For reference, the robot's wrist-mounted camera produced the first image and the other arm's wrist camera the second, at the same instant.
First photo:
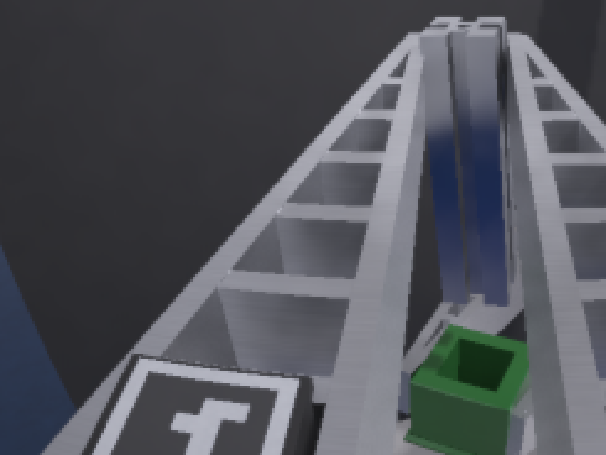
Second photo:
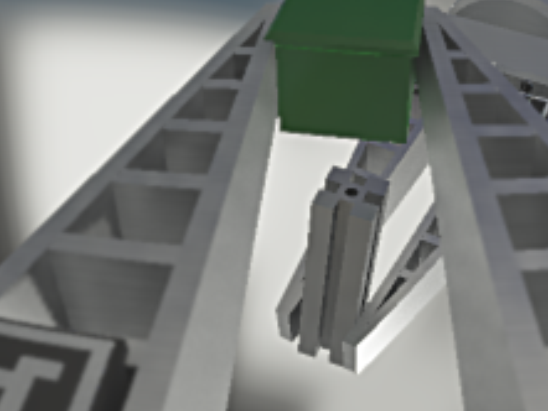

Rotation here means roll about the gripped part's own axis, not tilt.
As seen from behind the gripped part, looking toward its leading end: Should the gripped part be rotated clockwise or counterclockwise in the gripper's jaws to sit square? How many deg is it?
counterclockwise, 10.9 degrees
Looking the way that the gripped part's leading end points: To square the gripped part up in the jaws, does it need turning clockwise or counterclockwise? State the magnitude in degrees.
counterclockwise, 10.9 degrees
